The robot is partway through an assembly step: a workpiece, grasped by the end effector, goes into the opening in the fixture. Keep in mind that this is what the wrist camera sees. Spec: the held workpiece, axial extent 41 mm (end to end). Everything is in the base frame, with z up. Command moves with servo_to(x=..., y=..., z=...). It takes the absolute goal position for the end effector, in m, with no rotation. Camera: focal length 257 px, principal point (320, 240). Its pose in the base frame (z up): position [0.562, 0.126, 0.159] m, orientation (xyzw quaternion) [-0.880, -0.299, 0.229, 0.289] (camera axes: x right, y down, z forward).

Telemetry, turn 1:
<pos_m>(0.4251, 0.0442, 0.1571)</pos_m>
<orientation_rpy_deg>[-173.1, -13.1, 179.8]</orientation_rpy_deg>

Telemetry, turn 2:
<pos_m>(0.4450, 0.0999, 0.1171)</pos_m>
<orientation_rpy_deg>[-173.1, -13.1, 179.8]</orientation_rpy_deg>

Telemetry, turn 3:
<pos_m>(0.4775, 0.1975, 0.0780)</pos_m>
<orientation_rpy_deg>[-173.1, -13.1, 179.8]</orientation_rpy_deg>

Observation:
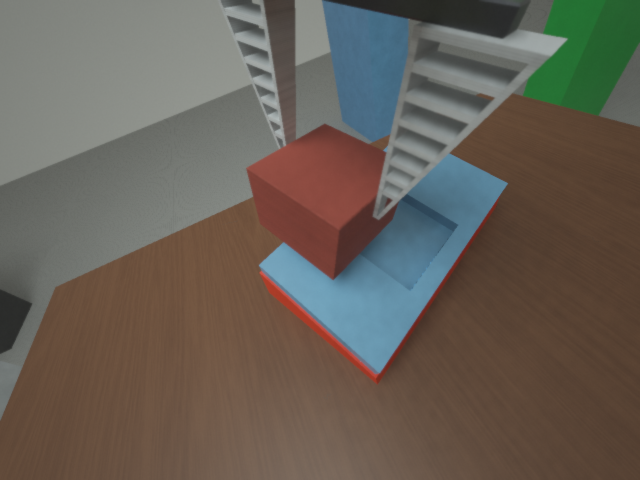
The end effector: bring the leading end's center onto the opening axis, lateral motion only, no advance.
servo_to(x=0.5080, y=0.2256, z=0.0681)
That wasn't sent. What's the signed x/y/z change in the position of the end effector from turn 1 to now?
(0.0524, 0.1533, -0.0791)
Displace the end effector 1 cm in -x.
servo_to(x=0.4675, y=0.1975, z=0.0780)
